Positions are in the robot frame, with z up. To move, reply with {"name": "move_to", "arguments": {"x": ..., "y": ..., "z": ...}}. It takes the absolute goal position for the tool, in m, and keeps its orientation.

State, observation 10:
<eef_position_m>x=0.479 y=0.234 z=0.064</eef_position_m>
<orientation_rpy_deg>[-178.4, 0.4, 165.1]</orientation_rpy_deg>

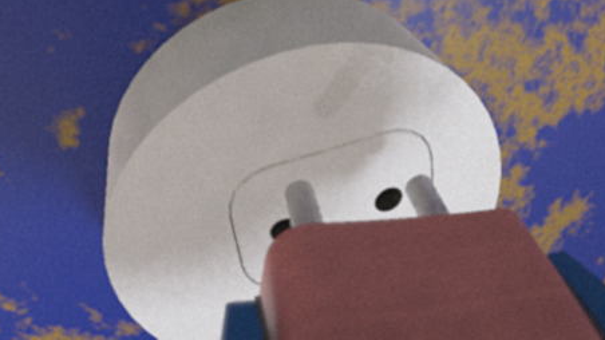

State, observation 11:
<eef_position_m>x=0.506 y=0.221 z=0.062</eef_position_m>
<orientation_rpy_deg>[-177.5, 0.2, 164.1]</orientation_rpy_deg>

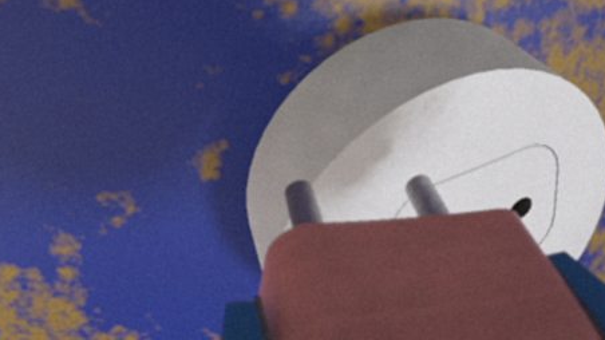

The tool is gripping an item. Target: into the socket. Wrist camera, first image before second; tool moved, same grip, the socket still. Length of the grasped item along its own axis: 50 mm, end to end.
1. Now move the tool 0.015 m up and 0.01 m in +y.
{"name": "move_to", "arguments": {"x": 0.506, "y": 0.231, "z": 0.077}}
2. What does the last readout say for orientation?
[-177.5, 0.2, 164.1]
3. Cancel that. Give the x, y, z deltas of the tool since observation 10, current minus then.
x=0.027 y=-0.013 z=-0.002
